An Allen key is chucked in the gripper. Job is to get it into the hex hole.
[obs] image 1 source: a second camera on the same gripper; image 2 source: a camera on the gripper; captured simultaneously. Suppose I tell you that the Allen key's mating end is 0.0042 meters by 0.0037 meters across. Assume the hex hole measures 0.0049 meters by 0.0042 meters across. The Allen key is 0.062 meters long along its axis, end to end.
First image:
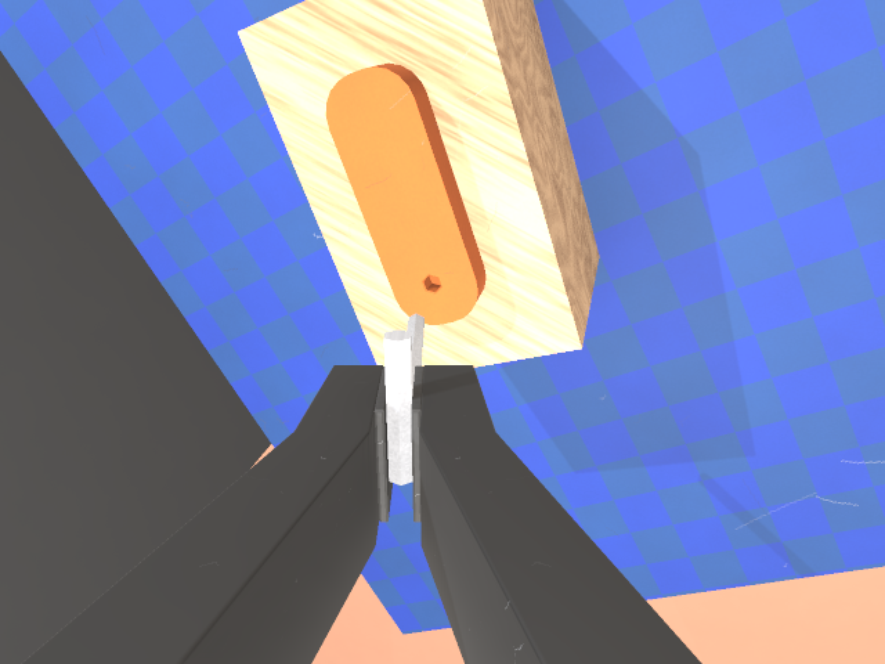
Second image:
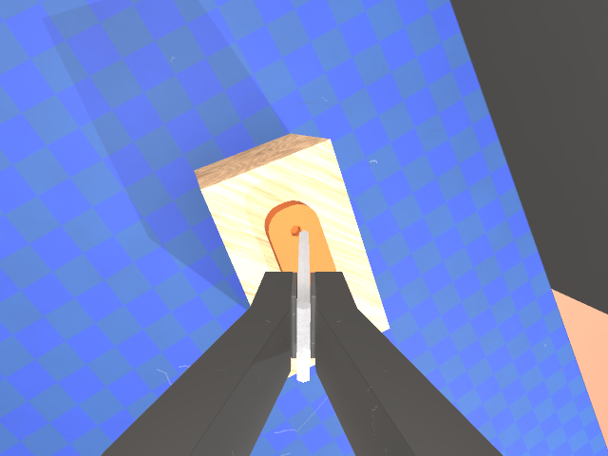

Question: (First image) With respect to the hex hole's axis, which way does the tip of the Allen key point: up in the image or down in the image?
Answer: down
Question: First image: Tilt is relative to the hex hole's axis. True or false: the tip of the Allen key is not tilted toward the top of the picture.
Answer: True
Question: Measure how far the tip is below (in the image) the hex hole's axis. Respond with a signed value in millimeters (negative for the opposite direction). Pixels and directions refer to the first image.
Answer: +2.7
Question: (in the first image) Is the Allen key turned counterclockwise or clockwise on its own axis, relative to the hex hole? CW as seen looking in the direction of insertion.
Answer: clockwise
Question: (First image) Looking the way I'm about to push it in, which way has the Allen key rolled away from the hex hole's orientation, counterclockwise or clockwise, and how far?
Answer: Clockwise, 19°.
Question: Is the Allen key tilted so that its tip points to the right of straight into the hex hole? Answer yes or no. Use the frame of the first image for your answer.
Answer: no
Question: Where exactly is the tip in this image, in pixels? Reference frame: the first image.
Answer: (416, 321)
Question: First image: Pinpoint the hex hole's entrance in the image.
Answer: (431, 284)
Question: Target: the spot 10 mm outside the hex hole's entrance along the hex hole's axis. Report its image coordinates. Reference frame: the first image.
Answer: (420, 300)
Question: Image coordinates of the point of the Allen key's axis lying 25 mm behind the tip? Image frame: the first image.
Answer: (411, 366)
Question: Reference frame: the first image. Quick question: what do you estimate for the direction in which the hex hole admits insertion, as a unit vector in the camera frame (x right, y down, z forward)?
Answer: [0.27, -0.44, 0.85]
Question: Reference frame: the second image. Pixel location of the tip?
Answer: (304, 234)
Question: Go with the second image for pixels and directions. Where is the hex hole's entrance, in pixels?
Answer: (296, 231)
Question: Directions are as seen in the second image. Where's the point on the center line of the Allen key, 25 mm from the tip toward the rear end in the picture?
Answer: (303, 260)
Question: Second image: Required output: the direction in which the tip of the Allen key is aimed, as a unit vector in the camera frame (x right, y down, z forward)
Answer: [0.00, -0.33, 0.94]
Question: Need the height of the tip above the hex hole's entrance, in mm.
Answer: 16.2
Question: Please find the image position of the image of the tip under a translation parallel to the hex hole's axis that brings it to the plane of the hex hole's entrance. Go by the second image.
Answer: (293, 225)
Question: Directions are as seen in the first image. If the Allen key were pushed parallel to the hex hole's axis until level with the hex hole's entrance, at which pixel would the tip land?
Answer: (435, 294)
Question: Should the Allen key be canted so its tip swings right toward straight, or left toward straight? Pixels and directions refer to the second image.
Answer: Left
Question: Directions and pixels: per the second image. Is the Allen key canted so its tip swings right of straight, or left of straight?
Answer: Right
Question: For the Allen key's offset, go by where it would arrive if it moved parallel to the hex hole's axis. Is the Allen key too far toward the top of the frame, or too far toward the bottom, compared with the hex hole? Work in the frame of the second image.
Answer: Too far toward the top
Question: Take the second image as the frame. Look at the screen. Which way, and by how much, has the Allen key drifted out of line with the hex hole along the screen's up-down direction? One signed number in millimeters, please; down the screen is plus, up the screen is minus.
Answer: -2.7 mm
